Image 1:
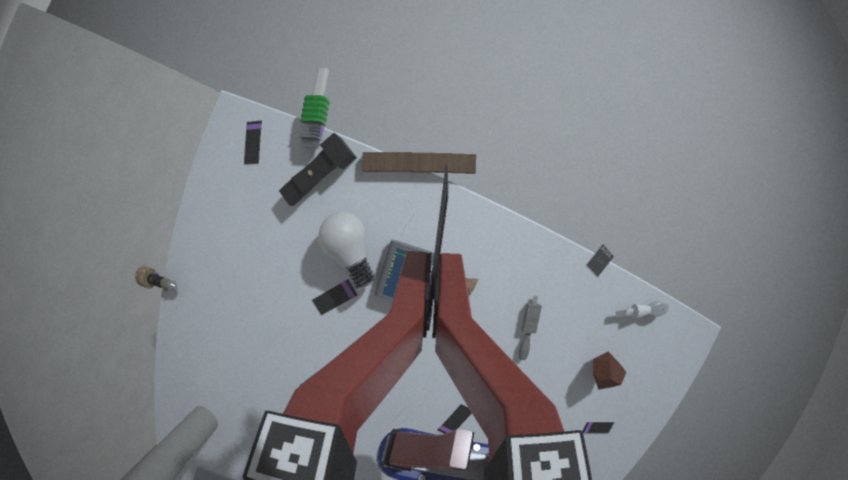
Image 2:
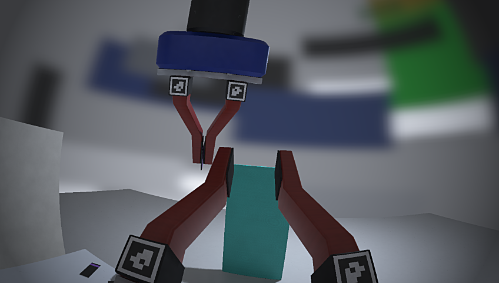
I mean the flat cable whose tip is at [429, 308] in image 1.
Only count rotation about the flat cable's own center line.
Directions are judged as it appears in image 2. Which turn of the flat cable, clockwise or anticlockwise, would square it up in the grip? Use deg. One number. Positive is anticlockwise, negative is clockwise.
1
